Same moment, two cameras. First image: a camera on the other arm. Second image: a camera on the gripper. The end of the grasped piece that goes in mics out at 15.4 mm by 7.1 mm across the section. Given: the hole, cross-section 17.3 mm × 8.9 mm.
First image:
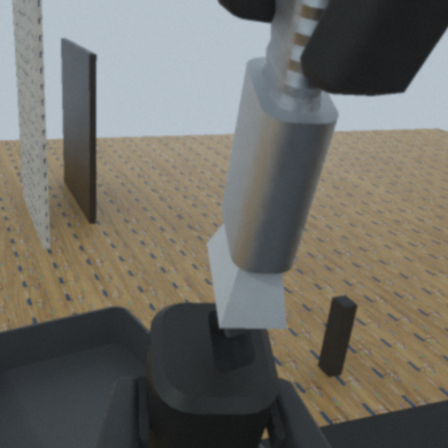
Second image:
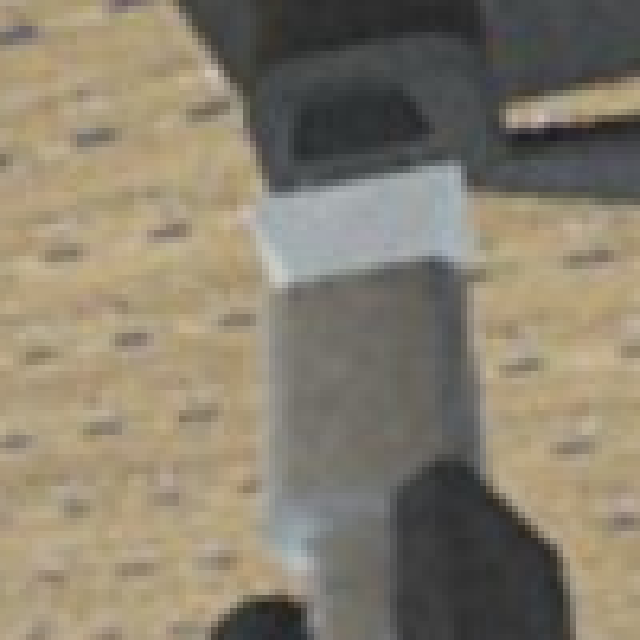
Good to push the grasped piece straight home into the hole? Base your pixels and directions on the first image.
Yes. It's lined up and straight, so guide it straight in.

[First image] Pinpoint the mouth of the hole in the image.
[231, 340]

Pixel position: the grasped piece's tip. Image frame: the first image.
[237, 310]

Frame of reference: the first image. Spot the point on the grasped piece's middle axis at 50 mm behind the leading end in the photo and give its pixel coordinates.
[294, 69]

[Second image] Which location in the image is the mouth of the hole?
[357, 123]

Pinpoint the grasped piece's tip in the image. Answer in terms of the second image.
[359, 177]

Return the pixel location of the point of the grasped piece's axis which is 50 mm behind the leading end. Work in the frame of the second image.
[383, 549]

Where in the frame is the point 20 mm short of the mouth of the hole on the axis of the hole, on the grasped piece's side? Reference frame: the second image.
[365, 243]

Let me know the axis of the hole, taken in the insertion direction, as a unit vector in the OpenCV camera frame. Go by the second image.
[-0.06, -0.64, 0.76]

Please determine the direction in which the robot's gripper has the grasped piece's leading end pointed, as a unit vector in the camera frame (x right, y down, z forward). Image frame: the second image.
[-0.05, -0.64, 0.76]

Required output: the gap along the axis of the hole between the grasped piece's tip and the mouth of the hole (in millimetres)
9.1 mm

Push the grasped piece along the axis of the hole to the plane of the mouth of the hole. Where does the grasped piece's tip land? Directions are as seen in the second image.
[356, 124]

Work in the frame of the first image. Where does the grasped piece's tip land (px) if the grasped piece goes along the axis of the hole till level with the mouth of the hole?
[230, 339]
